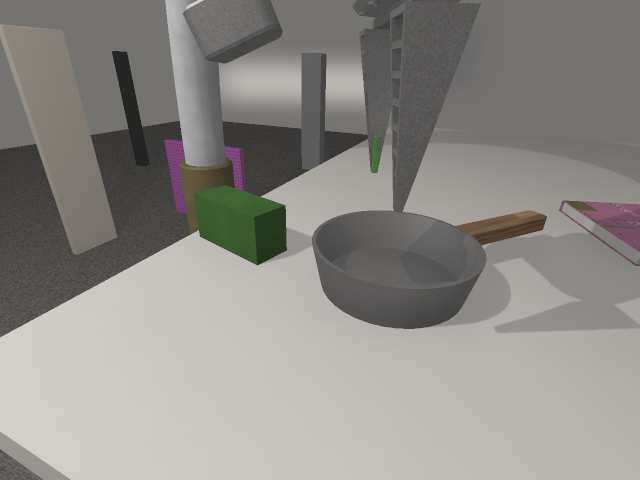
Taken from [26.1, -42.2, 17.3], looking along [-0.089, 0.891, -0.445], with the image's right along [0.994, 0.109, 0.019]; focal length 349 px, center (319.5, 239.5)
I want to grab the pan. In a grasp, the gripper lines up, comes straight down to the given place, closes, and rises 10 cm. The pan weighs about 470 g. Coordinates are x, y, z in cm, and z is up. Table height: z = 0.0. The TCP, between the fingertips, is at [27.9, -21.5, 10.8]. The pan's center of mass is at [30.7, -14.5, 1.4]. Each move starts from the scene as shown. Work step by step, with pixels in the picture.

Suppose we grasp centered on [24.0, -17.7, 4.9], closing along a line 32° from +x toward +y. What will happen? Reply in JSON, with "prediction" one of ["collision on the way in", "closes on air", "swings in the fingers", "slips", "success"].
Open fingertips: [285, 250] and [360, 235]
Their height above the table: 4.9 cm
Way in: clear.
Between the pads: nothing. They close 0.7 cm short of it.
Answer: {"prediction": "closes on air"}

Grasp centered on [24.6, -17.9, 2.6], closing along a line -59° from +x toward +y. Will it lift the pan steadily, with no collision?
Open fingertips: [313, 251] and [350, 291]
Their height above the table: 2.6 cm
Way in: a finger hits the pan at [349, 274].
Answer: No.
